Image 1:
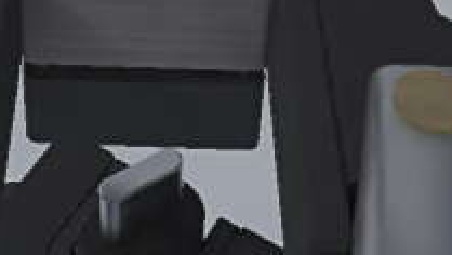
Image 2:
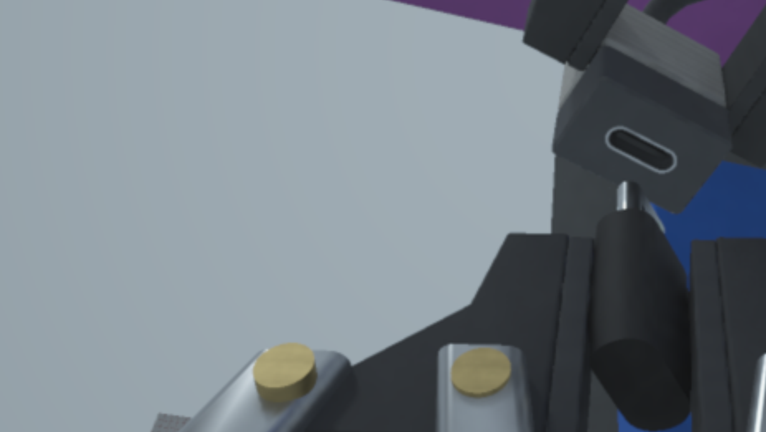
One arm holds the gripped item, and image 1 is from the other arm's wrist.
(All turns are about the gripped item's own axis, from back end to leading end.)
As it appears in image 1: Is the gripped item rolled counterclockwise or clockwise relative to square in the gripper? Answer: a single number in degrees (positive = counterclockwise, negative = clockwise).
-26
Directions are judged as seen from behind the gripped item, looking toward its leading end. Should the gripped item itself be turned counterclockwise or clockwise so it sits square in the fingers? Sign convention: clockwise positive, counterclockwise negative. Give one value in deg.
26
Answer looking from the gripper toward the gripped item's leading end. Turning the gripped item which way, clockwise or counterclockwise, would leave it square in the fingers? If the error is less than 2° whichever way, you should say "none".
clockwise
